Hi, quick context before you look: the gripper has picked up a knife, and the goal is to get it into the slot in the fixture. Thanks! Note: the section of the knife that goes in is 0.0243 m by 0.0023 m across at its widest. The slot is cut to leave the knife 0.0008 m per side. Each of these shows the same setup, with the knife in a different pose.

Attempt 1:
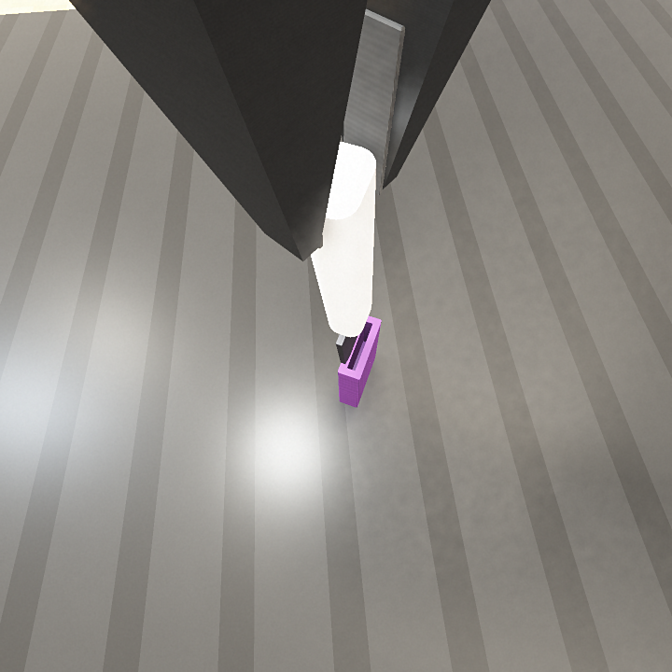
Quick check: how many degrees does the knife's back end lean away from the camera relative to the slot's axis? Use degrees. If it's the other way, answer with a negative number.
-9
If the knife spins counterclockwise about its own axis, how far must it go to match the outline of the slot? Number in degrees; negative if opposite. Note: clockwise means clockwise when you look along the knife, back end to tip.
2
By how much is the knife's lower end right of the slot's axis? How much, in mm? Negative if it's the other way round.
-3.1
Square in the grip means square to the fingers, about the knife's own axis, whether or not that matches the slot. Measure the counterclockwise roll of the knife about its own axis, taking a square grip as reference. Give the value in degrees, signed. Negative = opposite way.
19
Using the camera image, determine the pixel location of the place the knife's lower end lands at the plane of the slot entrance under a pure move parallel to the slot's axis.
(353, 346)
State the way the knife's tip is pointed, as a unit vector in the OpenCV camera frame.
[0.08, 0.31, 0.95]
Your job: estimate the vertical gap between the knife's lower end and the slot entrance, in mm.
3.4

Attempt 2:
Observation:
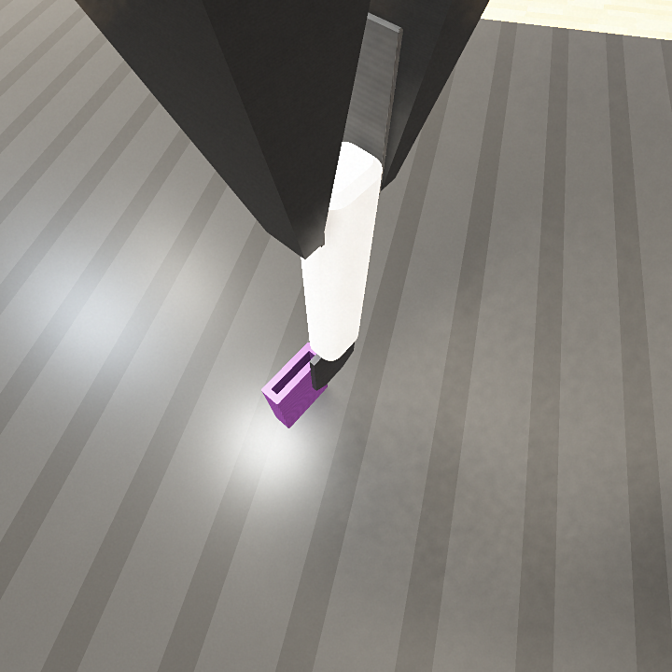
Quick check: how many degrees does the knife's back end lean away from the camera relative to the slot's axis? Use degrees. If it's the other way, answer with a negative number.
-2
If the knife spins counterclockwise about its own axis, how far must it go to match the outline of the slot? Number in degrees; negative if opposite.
0
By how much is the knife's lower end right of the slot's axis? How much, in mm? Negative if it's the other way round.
17.7
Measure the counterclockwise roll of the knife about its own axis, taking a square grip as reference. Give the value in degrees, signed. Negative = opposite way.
0
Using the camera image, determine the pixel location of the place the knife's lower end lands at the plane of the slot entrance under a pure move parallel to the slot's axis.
(333, 381)
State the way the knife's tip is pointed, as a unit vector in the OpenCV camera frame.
[-0.01, 0.44, 0.90]
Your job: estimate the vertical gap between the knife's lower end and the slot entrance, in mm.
7.7

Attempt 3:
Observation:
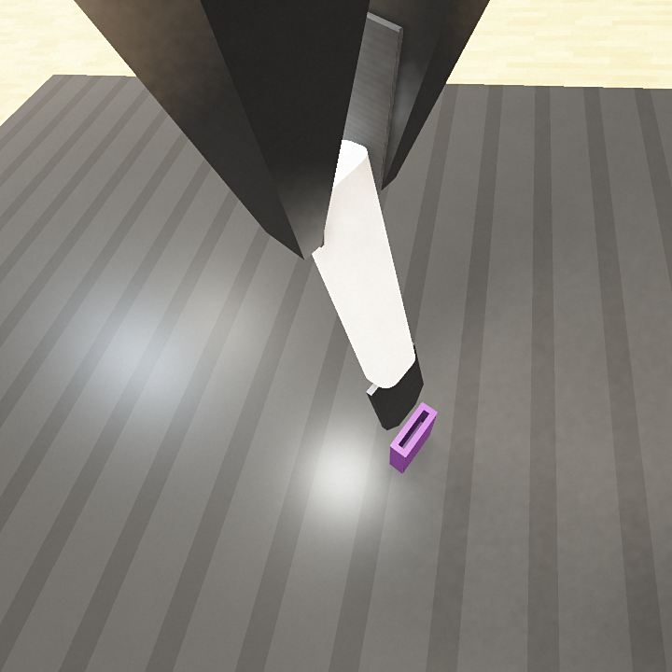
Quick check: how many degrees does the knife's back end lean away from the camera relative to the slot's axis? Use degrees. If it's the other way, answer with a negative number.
4
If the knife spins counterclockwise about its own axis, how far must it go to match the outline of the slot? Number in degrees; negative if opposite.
2
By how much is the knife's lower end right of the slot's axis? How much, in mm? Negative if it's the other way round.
-4.8
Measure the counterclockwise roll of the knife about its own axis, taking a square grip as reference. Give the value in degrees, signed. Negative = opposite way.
0
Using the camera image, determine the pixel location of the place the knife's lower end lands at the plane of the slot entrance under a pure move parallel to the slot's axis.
(400, 454)
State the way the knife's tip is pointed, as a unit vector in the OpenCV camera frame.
[0.28, 0.58, 0.76]
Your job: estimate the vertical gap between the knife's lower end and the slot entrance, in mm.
67.5

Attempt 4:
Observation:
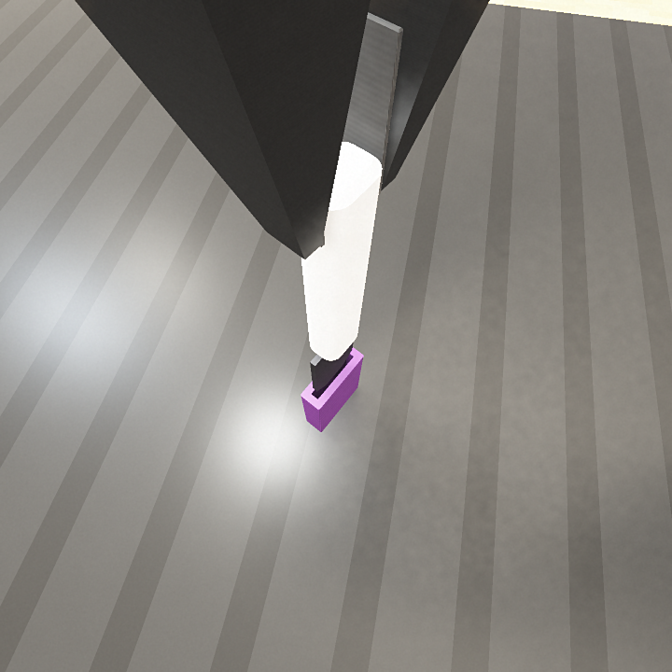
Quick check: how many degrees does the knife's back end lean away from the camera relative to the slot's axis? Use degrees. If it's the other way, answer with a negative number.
0
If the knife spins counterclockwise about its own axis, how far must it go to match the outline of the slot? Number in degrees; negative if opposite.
0
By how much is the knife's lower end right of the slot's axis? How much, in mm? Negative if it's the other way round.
0.0
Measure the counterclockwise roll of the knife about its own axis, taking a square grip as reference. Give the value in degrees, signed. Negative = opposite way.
2
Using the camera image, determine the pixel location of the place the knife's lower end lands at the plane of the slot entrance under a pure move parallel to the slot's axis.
(332, 375)
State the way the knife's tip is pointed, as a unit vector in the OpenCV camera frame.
[-0.01, 0.44, 0.90]
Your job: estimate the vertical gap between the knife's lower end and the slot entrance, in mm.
0.2

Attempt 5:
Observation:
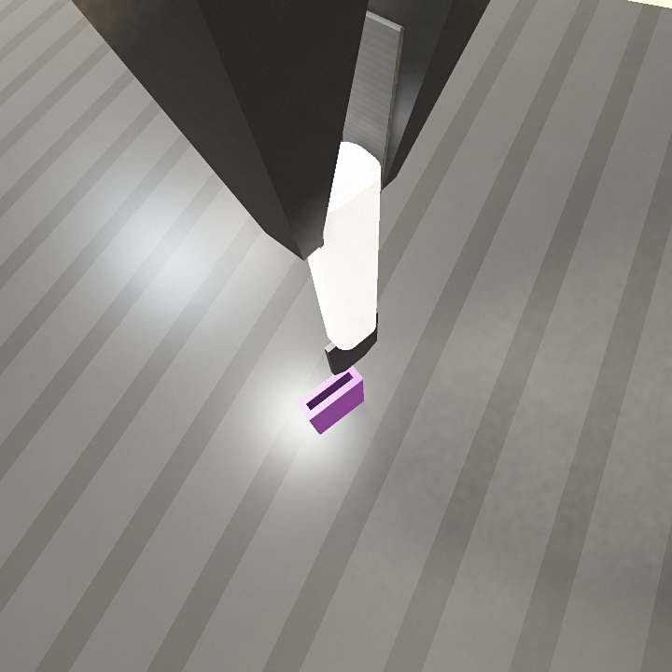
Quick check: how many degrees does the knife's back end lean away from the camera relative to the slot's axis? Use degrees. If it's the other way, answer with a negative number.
0
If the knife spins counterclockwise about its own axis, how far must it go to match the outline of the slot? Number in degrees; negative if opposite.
-3
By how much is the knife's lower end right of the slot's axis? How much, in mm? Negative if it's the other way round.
14.3
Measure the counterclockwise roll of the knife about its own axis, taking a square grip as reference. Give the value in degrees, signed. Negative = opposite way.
-10
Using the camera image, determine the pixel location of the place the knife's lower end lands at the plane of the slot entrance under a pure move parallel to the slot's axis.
(356, 371)
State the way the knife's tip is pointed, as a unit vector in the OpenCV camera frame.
[0.08, 0.38, 0.92]
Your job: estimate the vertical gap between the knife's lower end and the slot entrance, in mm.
14.7

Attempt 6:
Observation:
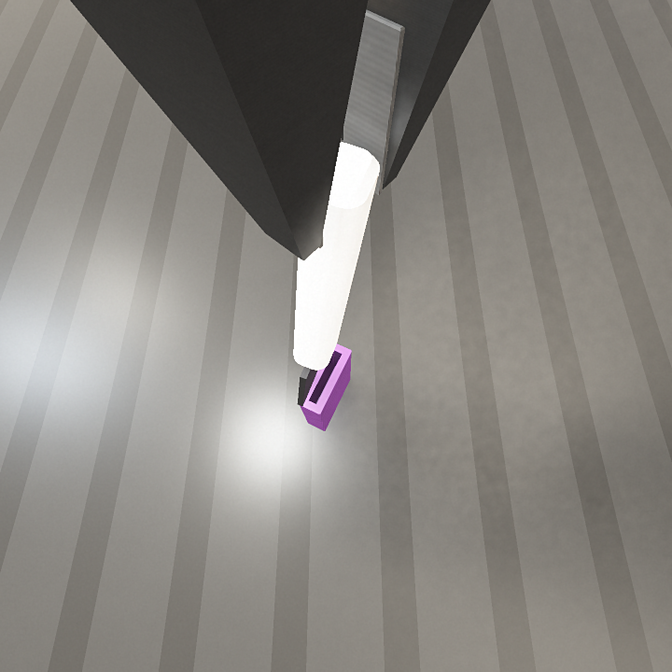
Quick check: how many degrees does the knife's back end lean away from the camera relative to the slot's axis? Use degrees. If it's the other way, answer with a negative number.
4
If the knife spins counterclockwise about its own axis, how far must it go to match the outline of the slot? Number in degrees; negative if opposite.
-6
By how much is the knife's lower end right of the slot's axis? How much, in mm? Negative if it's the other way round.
-7.9
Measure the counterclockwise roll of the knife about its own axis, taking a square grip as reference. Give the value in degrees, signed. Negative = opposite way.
21
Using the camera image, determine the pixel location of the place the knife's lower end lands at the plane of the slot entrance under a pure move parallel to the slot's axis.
(310, 387)
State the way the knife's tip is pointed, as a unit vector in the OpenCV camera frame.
[-0.11, 0.48, 0.87]
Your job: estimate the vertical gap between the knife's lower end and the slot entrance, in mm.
1.3
